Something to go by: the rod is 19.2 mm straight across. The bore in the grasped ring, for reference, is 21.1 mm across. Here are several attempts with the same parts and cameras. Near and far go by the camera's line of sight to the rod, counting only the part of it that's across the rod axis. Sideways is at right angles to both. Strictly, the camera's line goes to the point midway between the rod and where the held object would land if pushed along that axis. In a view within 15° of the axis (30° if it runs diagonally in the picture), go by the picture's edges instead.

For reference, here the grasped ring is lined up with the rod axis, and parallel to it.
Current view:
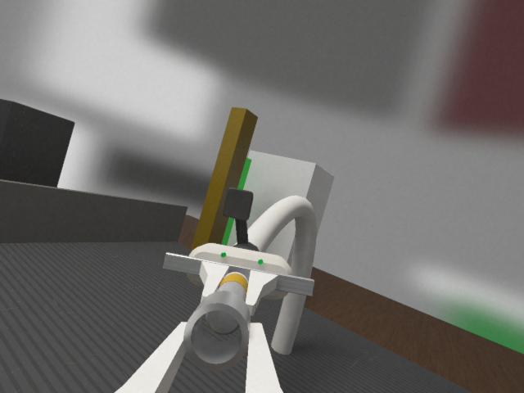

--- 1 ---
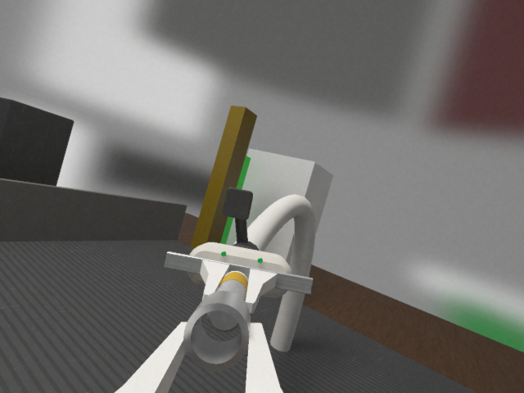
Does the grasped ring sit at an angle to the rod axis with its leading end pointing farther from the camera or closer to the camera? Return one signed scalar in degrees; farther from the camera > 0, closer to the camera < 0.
0.3
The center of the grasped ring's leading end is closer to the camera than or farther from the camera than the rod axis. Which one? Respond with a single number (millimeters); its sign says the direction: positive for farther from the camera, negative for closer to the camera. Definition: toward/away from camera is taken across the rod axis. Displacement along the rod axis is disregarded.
-0.4
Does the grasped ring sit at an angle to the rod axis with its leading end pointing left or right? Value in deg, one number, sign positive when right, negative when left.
0.3
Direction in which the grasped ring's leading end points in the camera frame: [-0.01, 0.10, 1.00]

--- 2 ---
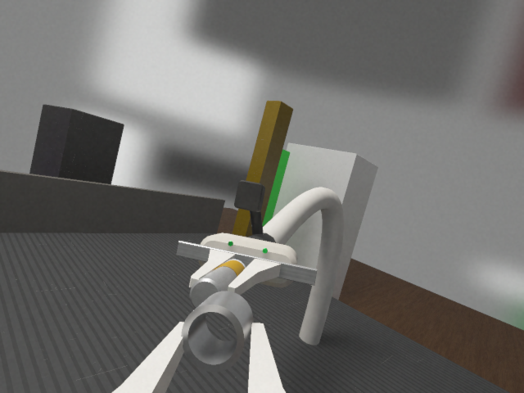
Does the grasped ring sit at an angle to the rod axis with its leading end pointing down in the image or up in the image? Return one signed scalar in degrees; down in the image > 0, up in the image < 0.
0.0
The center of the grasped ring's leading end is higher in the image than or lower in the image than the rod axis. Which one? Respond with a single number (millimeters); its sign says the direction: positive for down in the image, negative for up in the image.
5.7
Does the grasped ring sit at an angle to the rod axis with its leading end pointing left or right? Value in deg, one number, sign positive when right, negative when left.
0.0
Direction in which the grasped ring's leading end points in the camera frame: [0.14, 0.07, 0.99]

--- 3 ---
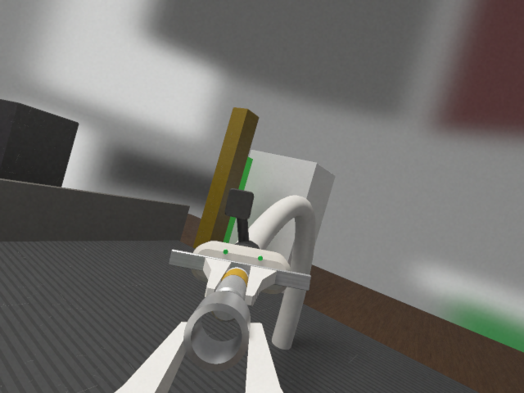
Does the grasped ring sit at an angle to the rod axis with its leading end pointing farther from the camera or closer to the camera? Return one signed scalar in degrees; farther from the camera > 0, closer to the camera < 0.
0.3
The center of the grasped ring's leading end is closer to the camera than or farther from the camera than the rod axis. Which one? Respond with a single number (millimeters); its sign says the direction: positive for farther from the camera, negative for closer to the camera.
0.3
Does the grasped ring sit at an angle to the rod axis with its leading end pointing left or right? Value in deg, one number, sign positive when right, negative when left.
-0.2
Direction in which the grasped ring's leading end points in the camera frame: [-0.01, 0.10, 1.00]

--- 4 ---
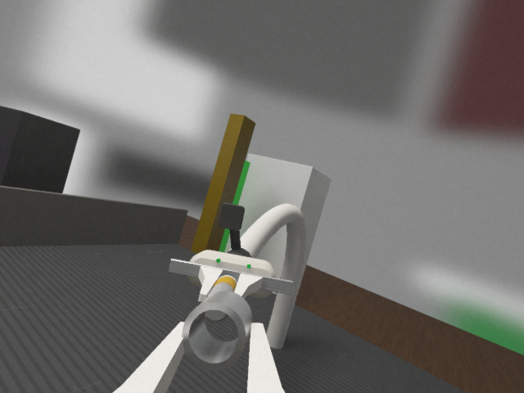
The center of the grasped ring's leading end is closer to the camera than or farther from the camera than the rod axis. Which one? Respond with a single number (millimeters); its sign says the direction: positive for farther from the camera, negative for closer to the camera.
-16.5
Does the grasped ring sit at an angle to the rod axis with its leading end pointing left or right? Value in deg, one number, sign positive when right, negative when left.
6.3
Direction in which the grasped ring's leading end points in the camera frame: [0.10, 0.11, 0.99]
